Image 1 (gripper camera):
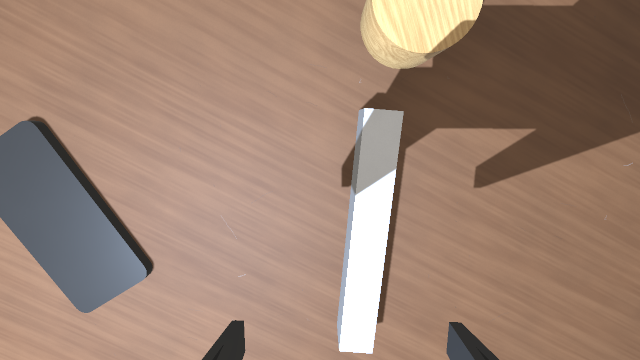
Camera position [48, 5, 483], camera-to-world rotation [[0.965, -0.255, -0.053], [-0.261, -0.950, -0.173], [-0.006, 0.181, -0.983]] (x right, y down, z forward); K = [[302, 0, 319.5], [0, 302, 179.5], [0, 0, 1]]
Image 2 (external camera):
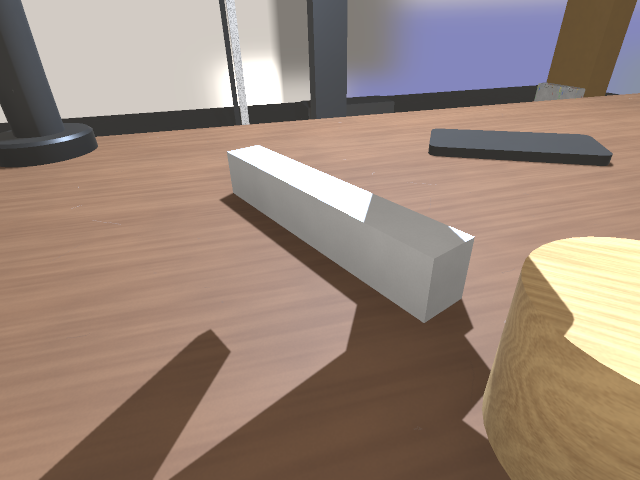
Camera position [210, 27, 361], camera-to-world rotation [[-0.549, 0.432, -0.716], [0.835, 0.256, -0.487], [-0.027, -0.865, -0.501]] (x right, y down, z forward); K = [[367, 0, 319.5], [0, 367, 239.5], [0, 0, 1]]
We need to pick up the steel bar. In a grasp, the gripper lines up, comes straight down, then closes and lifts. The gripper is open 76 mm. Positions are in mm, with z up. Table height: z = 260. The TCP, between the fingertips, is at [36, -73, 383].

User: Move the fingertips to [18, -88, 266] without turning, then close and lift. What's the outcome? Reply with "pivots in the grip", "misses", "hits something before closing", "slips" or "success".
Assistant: hits something before closing
